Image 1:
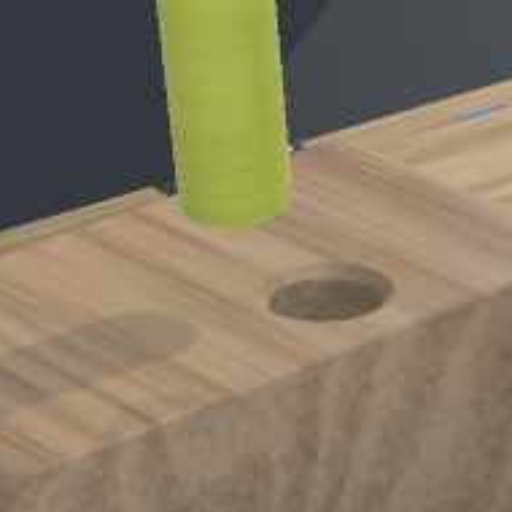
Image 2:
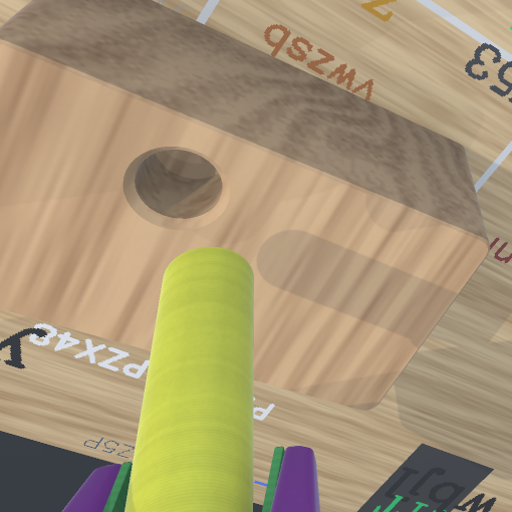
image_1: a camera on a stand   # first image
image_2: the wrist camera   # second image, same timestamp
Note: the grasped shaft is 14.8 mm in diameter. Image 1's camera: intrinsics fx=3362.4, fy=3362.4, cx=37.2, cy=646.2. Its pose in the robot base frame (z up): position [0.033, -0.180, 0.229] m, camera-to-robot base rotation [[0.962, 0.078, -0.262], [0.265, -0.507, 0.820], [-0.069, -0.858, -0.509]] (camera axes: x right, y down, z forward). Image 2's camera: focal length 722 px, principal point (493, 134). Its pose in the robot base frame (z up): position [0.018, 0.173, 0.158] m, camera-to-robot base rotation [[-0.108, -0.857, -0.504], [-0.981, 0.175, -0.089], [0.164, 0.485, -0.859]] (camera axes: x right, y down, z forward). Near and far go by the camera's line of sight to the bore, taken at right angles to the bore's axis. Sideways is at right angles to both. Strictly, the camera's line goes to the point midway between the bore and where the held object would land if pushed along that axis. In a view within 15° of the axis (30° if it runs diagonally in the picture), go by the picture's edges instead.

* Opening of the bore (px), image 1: (325, 291)
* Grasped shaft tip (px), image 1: (235, 199)
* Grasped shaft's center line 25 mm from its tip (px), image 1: (218, 25)
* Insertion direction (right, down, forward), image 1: [0.07, 0.86, 0.51]
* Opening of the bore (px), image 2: (177, 189)
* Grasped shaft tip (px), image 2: (209, 280)
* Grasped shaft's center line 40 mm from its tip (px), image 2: (192, 485)
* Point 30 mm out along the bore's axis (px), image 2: (134, 301)
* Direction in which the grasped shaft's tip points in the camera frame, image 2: [-0.27, -0.48, 0.83]
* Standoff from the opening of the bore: 15 mm
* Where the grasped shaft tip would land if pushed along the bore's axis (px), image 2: (222, 229)
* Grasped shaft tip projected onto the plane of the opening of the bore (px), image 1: (239, 304)
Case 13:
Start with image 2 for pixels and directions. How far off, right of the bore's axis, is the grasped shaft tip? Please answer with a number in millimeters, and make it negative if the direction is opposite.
10
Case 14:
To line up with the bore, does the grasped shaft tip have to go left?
Yes
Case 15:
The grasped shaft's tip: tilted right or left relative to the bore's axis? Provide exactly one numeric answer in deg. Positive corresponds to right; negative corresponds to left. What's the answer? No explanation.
-6
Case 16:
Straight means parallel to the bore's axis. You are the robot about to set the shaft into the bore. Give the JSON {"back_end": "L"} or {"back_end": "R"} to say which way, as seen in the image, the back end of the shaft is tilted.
{"back_end": "R"}
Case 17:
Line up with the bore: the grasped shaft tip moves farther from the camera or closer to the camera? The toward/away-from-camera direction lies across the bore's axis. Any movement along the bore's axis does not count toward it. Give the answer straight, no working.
Closer
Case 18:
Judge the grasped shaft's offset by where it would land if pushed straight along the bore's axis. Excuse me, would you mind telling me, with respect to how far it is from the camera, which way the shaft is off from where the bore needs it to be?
Too far from the camera
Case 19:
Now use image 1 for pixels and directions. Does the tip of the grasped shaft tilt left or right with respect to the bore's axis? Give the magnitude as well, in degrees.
Right, 3°
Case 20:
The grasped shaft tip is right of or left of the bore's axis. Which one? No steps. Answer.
Left
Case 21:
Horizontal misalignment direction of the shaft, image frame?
left
